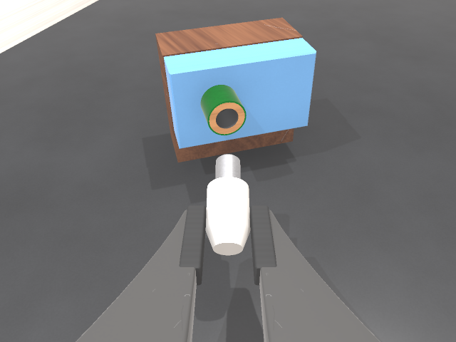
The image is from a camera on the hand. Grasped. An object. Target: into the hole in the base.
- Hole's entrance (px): [227, 118]
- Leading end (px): [227, 159]
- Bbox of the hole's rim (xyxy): [215, 108, 238, 128]
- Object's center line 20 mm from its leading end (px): [227, 202]
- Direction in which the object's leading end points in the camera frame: [0.00, -0.81, 0.59]
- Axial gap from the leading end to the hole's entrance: 24 mm
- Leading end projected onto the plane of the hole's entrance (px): [214, 126]
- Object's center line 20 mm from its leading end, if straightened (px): [242, 192]
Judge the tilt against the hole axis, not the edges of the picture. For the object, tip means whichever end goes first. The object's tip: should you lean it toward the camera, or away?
away
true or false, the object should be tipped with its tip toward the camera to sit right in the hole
false
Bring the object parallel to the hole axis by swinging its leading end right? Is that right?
No
